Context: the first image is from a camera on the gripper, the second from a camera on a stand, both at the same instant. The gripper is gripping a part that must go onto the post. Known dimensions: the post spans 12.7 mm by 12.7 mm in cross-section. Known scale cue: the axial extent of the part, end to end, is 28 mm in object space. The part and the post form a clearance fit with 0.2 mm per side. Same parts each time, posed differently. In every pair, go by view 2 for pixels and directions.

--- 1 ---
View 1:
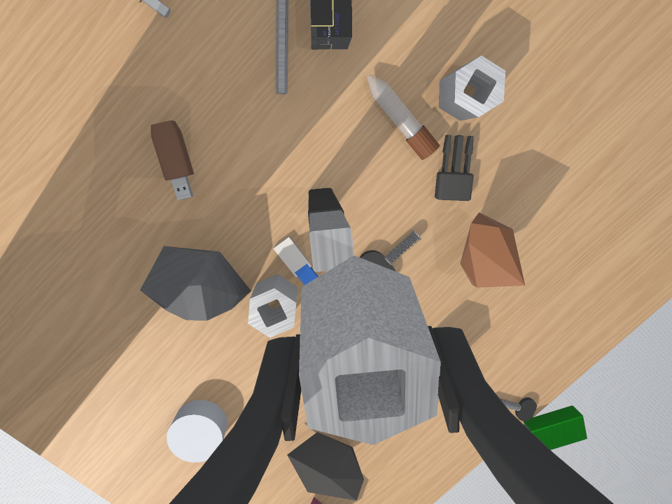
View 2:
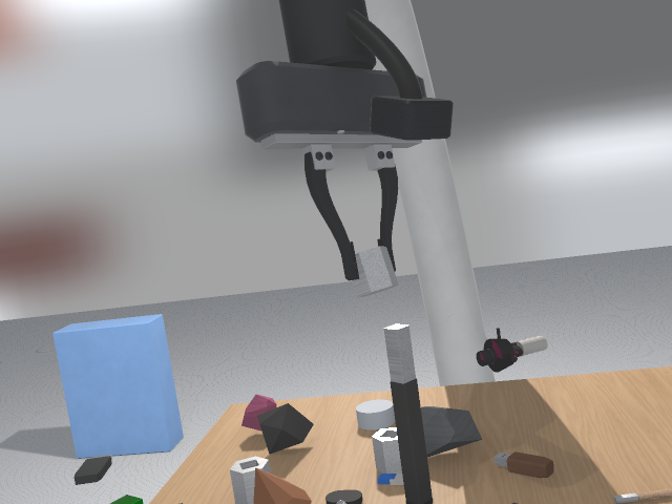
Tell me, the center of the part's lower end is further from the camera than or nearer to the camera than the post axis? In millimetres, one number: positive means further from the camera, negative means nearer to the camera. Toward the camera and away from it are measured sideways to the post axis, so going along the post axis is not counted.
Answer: +4
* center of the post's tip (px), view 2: (396, 326)
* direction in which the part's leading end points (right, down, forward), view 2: [0.30, 0.95, -0.12]

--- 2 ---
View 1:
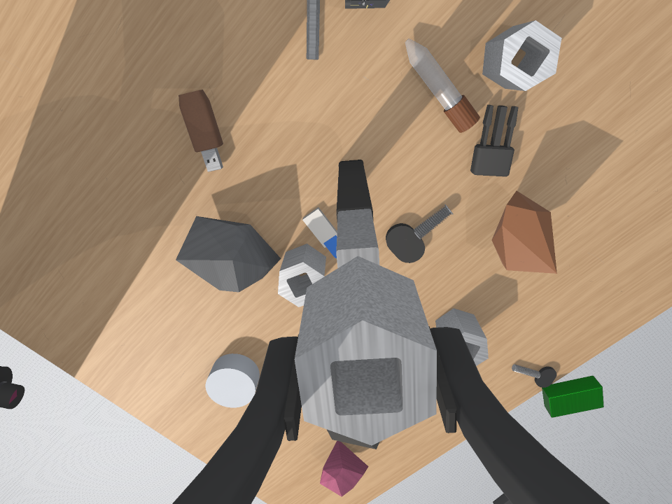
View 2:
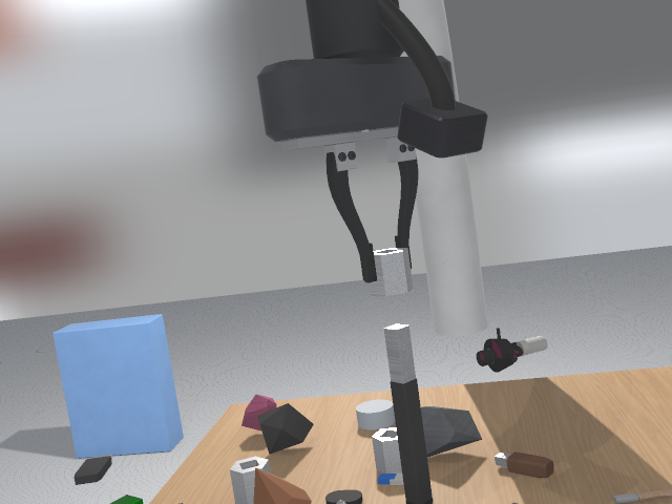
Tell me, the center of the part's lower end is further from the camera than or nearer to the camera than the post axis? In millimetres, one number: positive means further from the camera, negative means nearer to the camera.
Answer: 0
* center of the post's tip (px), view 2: (396, 326)
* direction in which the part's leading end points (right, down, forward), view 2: [0.14, 0.98, 0.12]

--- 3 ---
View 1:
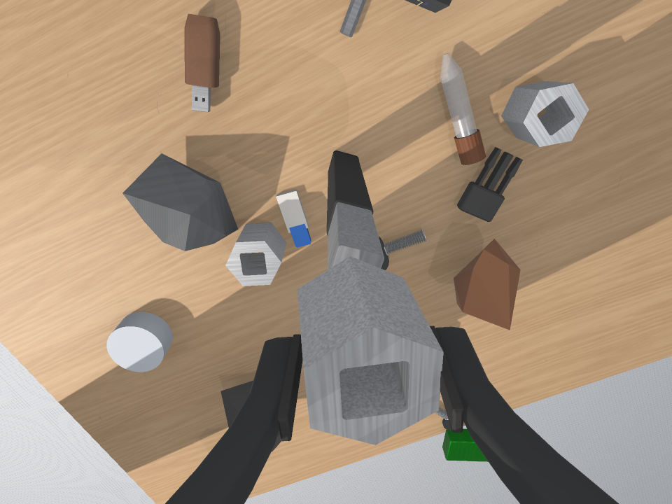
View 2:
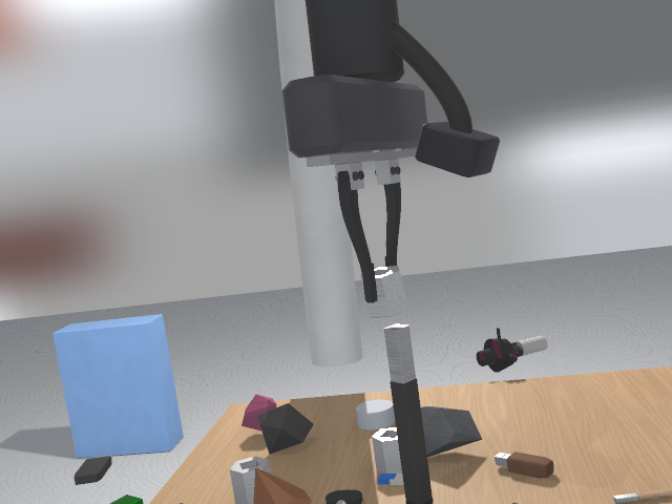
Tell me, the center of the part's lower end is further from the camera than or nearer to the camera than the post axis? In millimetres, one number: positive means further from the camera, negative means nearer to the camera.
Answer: +4
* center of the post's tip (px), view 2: (396, 326)
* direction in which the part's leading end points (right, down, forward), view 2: [0.24, 0.95, 0.19]

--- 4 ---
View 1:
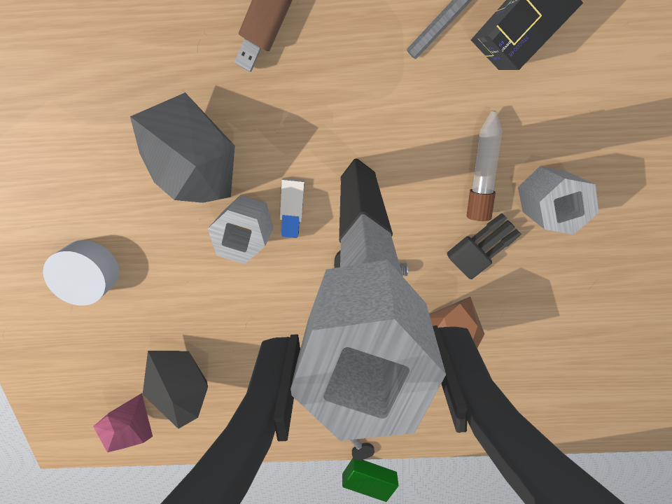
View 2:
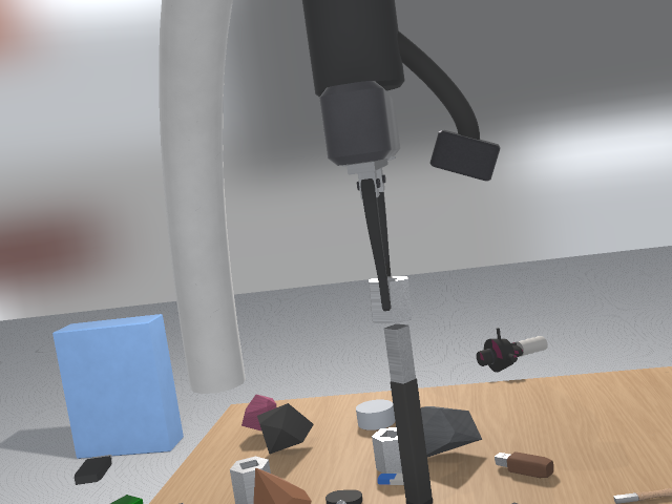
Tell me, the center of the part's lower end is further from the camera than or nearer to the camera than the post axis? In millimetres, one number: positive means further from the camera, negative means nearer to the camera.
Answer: +2
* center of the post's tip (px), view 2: (396, 326)
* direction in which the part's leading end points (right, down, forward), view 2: [0.09, 0.99, 0.08]
